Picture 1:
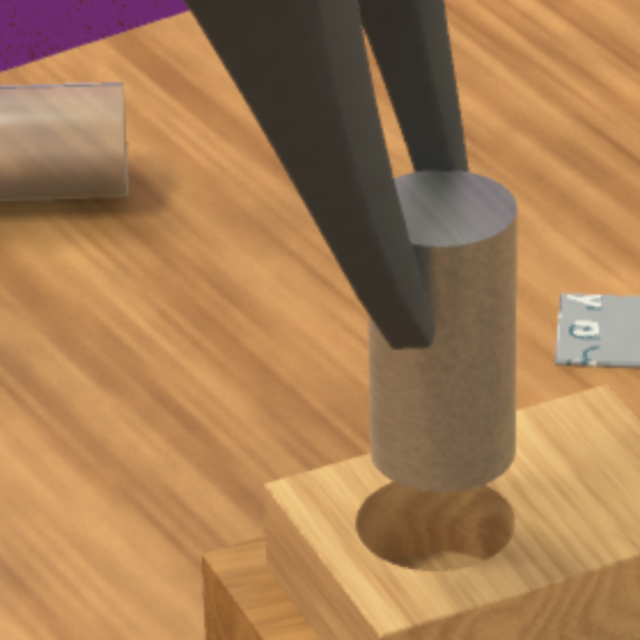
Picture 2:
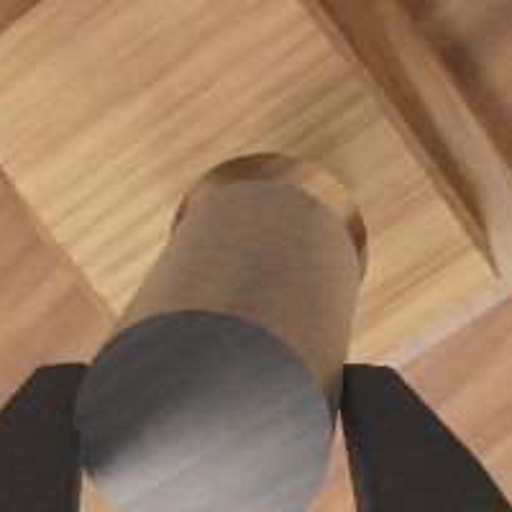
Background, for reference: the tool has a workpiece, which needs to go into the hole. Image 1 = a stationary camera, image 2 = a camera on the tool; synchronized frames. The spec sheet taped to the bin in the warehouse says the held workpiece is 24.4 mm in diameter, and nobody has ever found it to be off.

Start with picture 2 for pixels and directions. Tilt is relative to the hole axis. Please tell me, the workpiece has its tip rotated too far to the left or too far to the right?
Too far to the right.

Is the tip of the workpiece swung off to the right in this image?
Yes.

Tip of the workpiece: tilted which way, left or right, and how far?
2° to the right

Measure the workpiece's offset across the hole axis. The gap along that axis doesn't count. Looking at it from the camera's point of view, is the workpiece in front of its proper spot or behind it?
front
